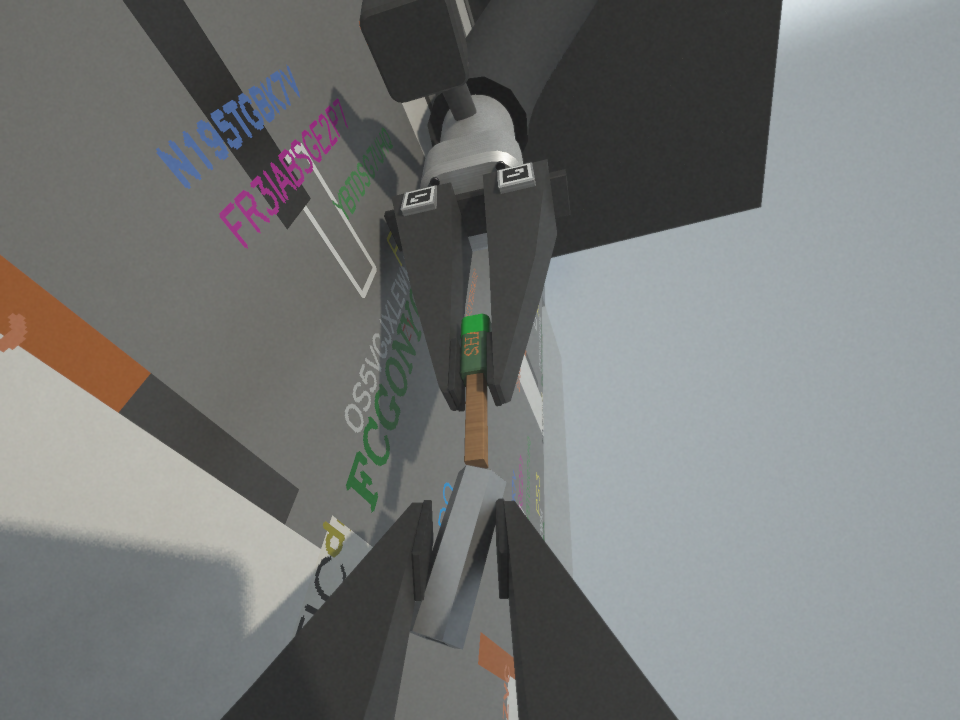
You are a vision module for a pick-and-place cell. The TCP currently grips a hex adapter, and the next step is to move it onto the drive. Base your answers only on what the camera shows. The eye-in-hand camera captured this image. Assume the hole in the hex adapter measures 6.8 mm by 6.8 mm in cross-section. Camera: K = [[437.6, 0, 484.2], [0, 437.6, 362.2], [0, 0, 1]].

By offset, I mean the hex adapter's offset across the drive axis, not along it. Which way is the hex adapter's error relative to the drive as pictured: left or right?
Right
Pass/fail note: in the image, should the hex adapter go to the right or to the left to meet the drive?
To the left
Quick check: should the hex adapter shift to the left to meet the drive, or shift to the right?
It should shift to the left.
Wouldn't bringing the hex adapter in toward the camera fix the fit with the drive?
Yes
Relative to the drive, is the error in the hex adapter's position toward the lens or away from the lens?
Away from the lens
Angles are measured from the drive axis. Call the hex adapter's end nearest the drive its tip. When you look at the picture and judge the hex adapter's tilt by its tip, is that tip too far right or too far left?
The tip is too far right.
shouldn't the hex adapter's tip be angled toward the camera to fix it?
no
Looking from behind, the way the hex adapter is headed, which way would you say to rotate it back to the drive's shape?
Counterclockwise.
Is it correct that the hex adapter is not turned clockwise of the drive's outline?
No
